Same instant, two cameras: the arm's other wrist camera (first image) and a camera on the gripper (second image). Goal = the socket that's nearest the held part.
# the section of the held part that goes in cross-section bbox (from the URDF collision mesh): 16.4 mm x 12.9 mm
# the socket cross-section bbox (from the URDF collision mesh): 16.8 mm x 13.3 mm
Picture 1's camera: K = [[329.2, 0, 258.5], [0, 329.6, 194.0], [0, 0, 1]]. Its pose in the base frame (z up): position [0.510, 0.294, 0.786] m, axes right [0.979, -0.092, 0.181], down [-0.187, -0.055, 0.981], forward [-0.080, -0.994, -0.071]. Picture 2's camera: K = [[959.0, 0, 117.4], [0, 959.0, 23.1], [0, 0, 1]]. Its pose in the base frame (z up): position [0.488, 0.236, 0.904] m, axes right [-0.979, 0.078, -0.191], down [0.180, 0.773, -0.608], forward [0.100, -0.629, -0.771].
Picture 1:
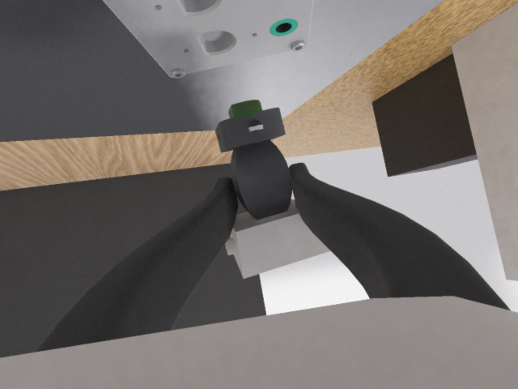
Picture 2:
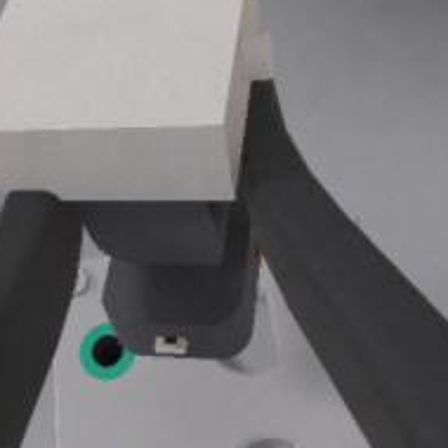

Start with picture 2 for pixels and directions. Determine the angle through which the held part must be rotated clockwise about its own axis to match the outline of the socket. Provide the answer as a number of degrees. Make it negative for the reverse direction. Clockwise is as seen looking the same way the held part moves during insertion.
-14
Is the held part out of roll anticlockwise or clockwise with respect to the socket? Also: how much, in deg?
14 deg clockwise
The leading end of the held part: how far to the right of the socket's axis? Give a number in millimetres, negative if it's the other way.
-6.1
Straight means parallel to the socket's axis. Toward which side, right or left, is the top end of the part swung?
left
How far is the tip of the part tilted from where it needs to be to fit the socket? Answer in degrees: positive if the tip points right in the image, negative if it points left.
+2°
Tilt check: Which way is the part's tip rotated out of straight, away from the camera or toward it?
The tip is rotated 12° toward the camera.
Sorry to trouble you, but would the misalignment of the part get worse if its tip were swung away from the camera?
No
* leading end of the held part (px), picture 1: (240,105)
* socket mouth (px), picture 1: (214,43)
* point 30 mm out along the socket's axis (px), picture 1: (227,113)
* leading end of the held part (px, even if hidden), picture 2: (202,281)
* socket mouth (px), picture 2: (248,329)
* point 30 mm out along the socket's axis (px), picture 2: (233,269)
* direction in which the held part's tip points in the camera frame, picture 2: [0.25, 0.74, 0.62]
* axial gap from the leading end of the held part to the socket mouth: 27.9 mm
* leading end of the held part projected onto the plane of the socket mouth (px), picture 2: (219,336)
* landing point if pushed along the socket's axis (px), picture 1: (228,40)
